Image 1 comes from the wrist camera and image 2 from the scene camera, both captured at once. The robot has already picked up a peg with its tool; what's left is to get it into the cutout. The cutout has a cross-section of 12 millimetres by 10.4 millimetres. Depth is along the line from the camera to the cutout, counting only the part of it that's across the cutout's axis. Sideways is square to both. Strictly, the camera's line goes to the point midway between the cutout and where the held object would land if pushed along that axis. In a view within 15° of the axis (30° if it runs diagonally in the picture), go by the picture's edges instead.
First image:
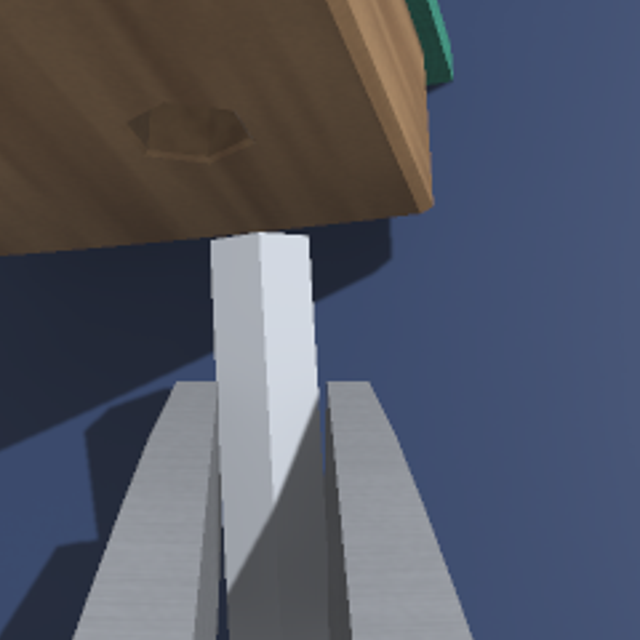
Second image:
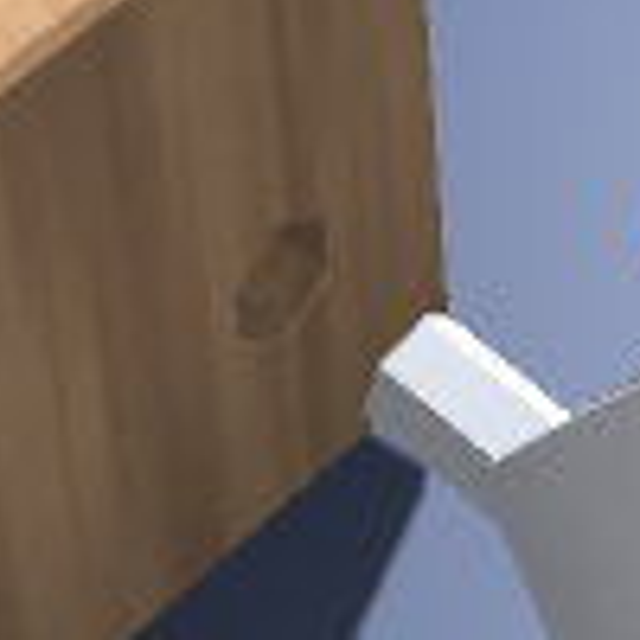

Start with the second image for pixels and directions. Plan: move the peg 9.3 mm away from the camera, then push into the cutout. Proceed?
Not yet. That move goes the wrong way. Tilt the peg's tail end 6° up in the image and 9° toward the camera, pivoting on its tip. Turn it 16° counterclockwise, as seen from its tail end. Shift the peg 9.3 mm toward the camera. Then push it straight in.
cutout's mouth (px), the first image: (188, 134)
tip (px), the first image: (259, 244)
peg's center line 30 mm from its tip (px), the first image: (276, 560)
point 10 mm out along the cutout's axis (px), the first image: (184, 232)
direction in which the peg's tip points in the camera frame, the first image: [-0.05, -0.92, 0.38]
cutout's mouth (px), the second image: (285, 281)
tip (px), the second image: (406, 365)
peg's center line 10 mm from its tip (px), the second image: (496, 439)
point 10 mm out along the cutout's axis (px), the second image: (375, 340)
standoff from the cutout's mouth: 8.4 mm
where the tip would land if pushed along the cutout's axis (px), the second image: (332, 316)
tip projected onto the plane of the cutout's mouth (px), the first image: (260, 164)
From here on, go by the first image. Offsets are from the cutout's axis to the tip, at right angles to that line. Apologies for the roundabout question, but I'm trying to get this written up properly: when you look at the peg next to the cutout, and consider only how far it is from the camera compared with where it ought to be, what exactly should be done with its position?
Move it closer to the camera
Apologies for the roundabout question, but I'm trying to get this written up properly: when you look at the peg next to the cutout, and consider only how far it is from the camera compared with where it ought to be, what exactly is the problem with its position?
It's too far from the camera
